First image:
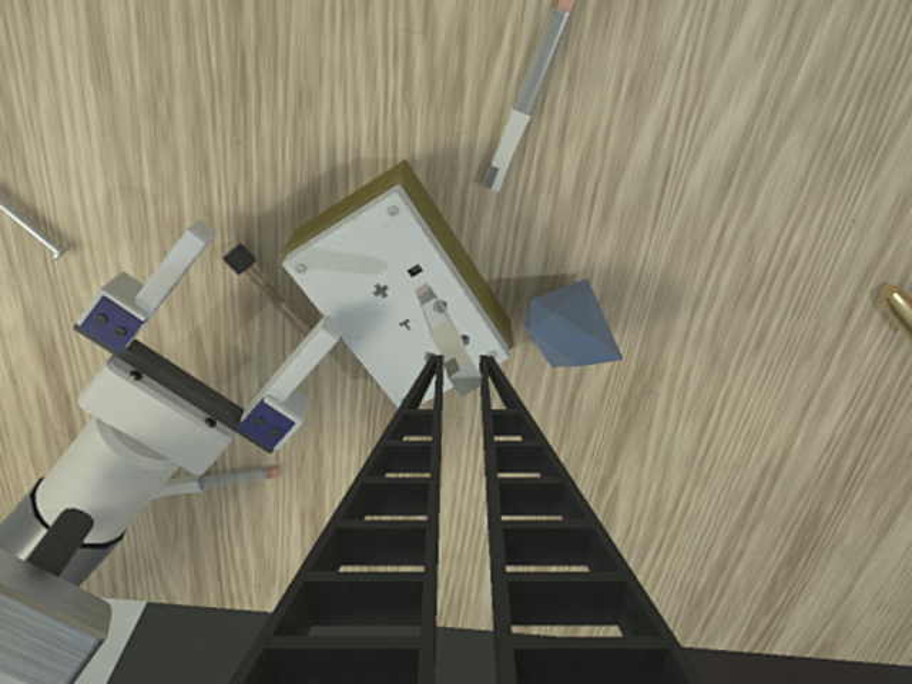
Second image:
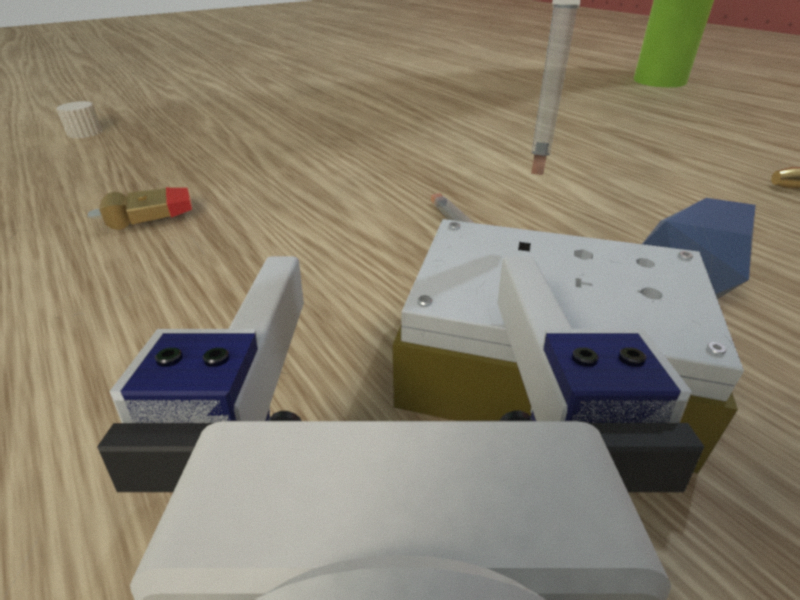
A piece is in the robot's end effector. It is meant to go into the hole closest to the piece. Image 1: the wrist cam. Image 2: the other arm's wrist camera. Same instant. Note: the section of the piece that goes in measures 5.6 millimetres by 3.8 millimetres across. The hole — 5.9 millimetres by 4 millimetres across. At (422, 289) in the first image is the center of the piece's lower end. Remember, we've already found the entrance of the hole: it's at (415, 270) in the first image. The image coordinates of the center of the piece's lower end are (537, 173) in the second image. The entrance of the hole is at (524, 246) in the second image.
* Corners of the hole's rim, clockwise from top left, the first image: (406, 270), (418, 263), (423, 271), (411, 278)
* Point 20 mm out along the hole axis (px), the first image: (412, 291)
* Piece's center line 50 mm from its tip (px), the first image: (446, 338)
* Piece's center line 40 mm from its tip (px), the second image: (561, 30)
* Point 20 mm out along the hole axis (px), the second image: (533, 192)
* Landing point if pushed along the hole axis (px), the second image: (526, 239)
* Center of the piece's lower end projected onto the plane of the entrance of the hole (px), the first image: (425, 265)

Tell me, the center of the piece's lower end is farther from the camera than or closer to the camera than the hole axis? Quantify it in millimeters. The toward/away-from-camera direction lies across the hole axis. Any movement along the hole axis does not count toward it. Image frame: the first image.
Closer, 3.1 mm

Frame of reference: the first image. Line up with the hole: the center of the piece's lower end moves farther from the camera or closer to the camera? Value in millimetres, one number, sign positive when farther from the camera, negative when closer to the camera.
+3.1

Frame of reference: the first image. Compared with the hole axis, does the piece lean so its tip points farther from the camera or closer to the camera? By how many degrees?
Farther, 8°

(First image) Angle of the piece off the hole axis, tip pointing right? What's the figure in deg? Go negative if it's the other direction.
-10

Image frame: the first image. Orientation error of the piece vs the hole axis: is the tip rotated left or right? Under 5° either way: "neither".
Left

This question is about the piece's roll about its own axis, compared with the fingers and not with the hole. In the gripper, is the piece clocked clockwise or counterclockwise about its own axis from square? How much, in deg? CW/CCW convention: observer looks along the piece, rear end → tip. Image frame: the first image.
Counterclockwise, 31°
